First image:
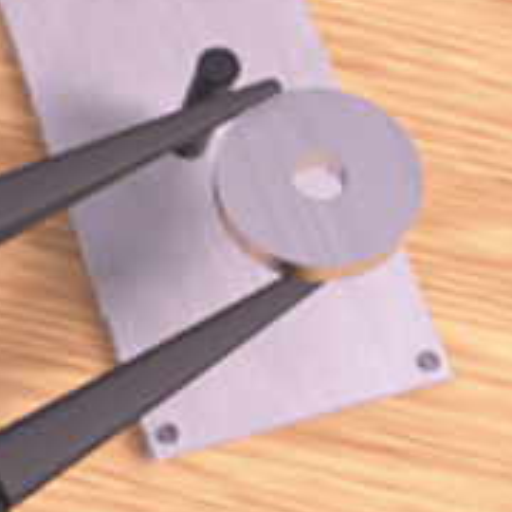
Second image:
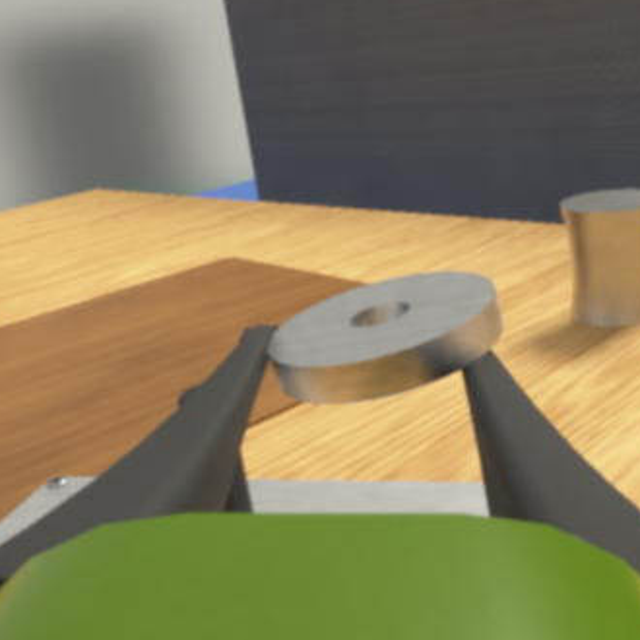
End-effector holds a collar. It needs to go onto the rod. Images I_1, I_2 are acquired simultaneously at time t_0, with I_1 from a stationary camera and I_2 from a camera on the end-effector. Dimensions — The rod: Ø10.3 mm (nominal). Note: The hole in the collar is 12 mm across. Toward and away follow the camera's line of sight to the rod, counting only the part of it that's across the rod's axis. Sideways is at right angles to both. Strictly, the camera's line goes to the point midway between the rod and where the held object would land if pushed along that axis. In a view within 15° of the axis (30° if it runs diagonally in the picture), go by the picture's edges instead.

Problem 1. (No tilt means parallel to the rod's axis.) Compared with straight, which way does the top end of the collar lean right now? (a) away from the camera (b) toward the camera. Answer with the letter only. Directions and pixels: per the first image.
a
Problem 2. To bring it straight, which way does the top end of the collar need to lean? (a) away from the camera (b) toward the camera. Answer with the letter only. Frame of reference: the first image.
b
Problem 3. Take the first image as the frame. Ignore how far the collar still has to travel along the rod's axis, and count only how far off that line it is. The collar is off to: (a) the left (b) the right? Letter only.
b
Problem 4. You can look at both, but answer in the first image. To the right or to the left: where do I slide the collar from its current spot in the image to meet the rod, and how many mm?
To the left, 31.7 mm
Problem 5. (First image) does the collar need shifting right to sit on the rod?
no
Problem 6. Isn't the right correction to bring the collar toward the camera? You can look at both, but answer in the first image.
No
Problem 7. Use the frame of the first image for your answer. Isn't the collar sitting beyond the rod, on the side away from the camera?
No
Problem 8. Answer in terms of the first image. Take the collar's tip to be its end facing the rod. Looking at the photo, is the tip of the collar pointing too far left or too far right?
It's pointing too far right.
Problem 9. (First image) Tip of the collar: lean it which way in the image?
Left
